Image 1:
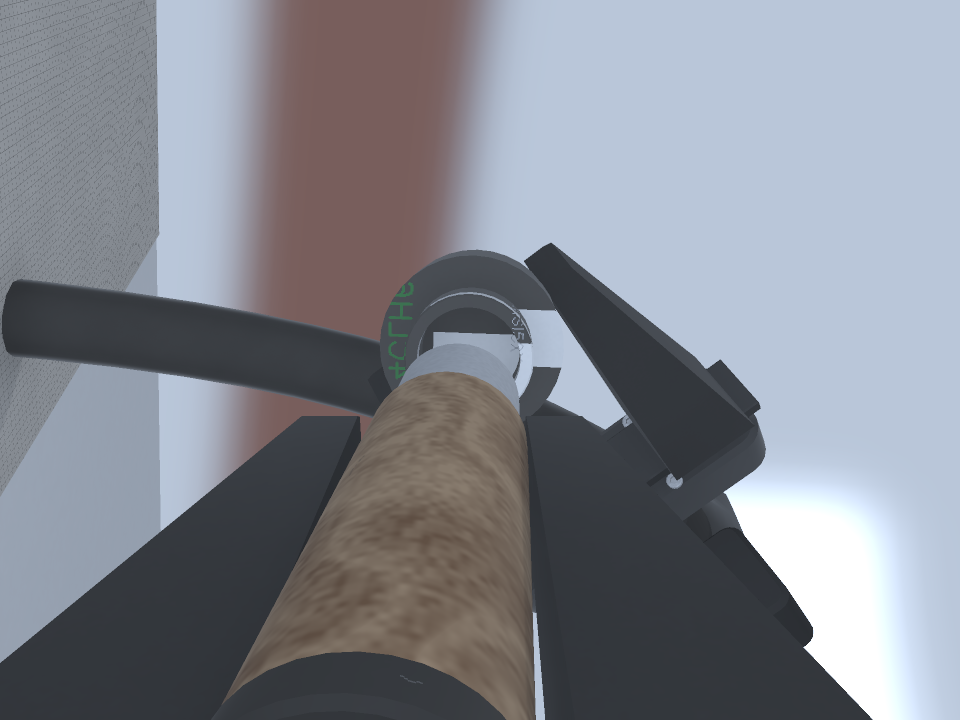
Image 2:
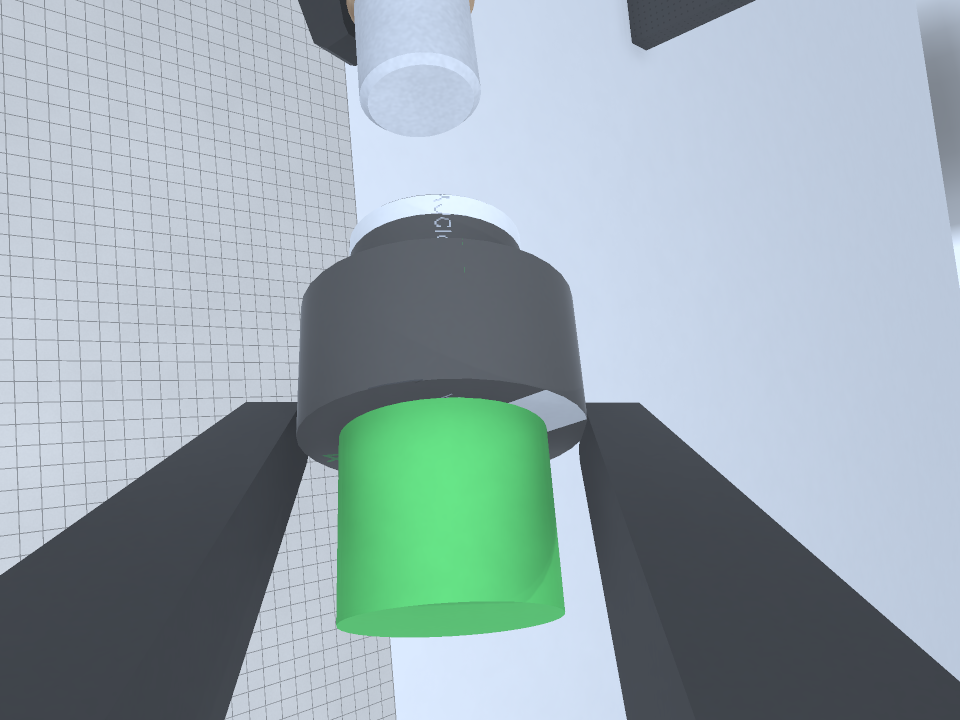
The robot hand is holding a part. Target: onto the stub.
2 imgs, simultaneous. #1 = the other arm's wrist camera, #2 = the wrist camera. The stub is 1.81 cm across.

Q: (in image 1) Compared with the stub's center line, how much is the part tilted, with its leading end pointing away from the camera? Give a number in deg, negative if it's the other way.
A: -4
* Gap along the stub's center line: 24 mm
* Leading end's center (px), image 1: [468, 358]
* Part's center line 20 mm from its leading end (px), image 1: [473, 339]
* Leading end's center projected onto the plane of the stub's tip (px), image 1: [459, 400]
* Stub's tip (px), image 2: [421, 103]
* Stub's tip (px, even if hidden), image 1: [458, 400]
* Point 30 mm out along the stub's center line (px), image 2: [438, 280]
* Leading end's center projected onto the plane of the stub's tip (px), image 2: [421, 102]
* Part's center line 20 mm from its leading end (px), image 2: [441, 377]
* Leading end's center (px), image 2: [435, 244]
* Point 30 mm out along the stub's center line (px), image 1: [470, 351]
